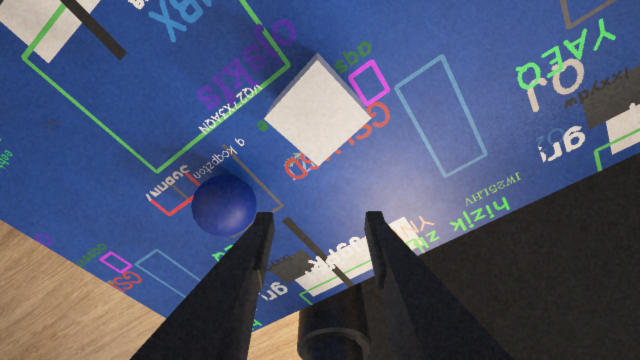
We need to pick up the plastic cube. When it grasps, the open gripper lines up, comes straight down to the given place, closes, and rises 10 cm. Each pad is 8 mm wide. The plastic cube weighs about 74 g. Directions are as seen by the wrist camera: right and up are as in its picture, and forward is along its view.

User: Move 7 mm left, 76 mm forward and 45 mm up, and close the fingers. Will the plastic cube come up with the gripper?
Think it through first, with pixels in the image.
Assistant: Open fingertips: (282, 145) and (338, 144)
Their height above the table: 7 mm
Way in: clear.
The fingers overlap it by 36 mm from their tips.
They meet a corner or a slope.
That's too steep for friction to hold.
Answer: No.
